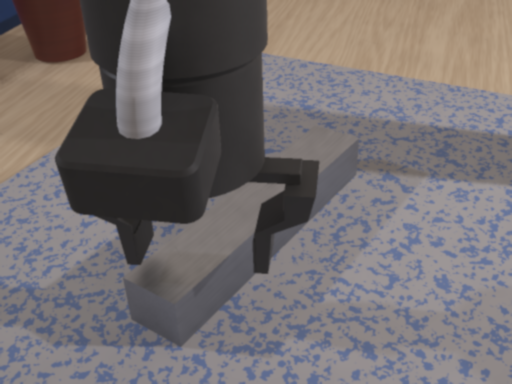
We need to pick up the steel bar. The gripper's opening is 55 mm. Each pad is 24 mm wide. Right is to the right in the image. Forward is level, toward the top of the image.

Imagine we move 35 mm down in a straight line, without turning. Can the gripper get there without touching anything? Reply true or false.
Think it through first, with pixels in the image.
Path of the gripper's tip: [201, 253] to [207, 304]
Height above the table: 39 mm to 4 mm
After 10 mm, a finger hits the steel bar at [142, 280].
Answer: false
